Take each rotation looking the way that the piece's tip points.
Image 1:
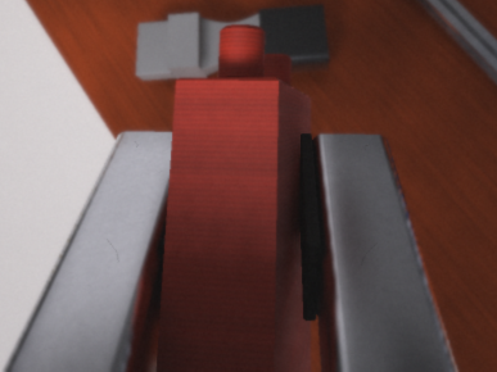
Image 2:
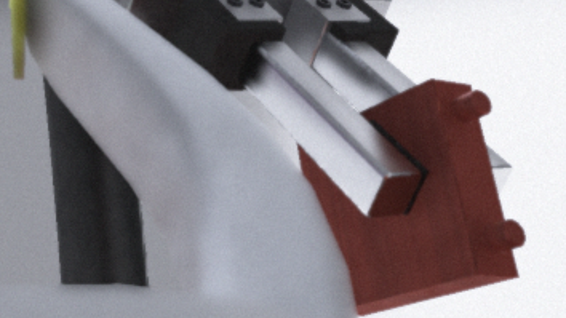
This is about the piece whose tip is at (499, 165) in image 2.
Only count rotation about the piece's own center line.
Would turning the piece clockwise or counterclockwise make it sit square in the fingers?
Clockwise
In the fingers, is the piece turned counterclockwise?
Yes
